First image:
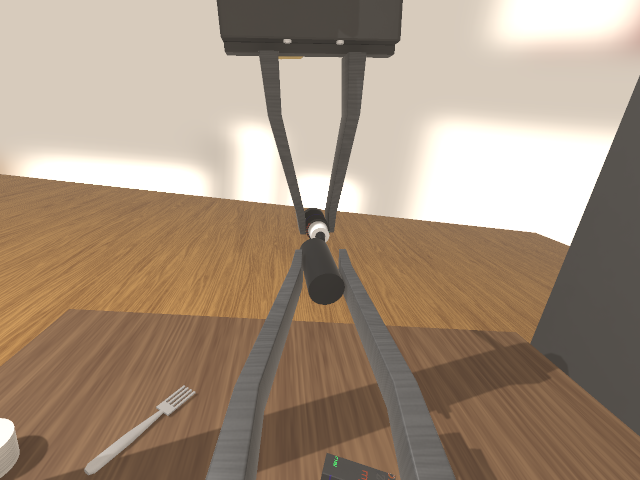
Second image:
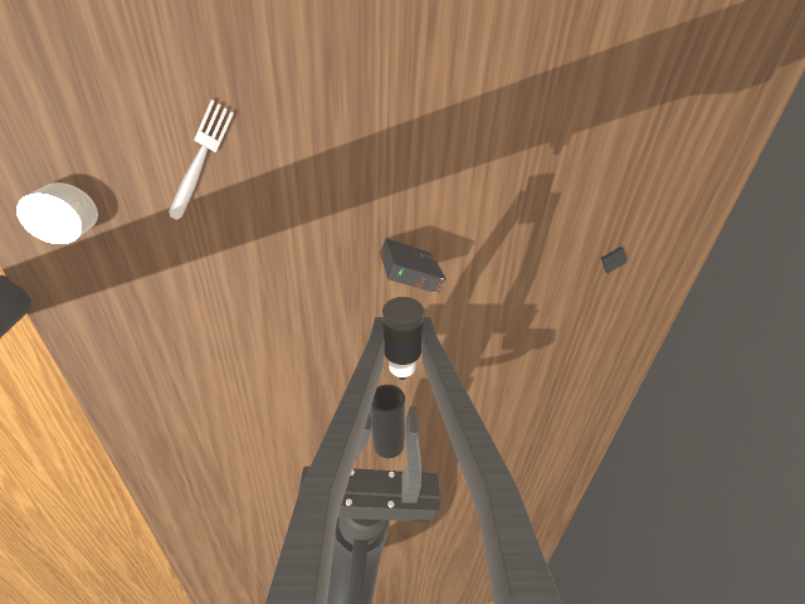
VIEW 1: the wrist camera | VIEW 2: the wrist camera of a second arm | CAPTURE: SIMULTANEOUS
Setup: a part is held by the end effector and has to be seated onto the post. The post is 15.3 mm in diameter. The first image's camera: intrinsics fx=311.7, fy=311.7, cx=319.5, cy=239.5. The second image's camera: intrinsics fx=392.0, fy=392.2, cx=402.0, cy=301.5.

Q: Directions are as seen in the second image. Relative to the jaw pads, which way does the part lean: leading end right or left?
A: left
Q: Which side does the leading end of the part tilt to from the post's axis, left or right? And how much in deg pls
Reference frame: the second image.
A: left, 0.3 deg
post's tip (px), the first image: (321, 240)
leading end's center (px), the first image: (313, 251)
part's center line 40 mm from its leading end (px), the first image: (324, 283)
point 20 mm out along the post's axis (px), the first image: (326, 252)
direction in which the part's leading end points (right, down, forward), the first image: [-0.17, -0.41, 0.90]
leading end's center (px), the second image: (387, 397)
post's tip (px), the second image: (402, 376)
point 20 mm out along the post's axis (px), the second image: (402, 400)
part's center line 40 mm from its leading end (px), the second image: (388, 438)
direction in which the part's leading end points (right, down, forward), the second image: [0.00, -0.78, -0.62]
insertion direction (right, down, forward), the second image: [0.01, -0.78, -0.63]
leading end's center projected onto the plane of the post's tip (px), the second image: (386, 377)
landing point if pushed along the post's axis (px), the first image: (310, 240)
